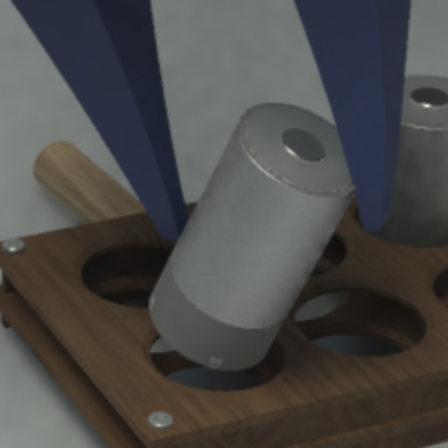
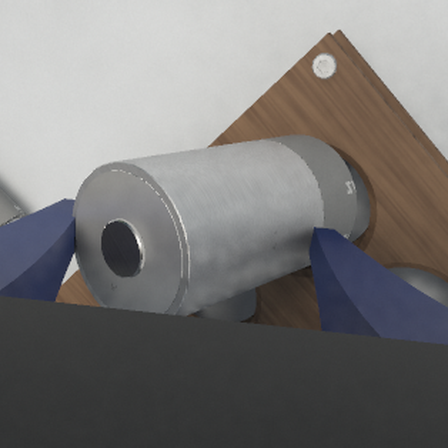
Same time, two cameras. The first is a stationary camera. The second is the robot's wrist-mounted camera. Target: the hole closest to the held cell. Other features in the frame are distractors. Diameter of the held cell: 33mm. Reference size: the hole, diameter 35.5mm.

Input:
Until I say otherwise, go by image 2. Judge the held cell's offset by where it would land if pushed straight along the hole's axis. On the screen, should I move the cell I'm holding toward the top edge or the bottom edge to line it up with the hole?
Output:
bottom
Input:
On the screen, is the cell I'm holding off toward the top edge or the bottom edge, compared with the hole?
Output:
top
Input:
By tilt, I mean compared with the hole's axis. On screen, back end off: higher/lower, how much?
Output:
Higher, 4°
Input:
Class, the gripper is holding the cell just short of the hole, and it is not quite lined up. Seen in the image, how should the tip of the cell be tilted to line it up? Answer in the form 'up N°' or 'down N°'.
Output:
up 4°
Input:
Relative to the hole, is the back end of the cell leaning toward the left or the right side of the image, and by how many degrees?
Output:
Toward the left side, 21 degrees
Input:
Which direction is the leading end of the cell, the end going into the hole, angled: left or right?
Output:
right
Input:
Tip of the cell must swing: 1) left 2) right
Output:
1
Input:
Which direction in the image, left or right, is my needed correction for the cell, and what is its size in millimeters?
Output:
Left, 1 mm
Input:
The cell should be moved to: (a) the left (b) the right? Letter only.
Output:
a
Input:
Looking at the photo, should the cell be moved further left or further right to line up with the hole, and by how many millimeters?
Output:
Further left, 1 mm
